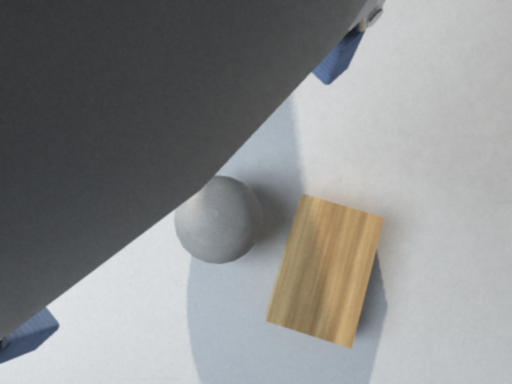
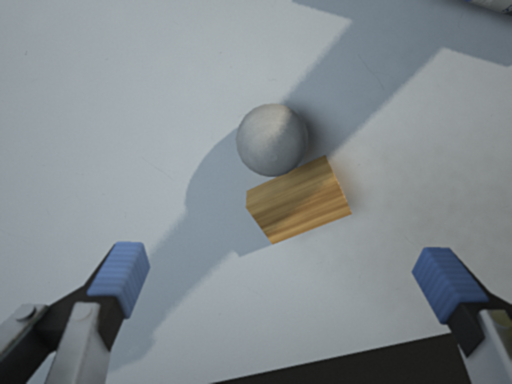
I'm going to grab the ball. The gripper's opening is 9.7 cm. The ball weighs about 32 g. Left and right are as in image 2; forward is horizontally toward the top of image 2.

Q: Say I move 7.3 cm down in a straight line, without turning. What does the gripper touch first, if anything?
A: Nothing
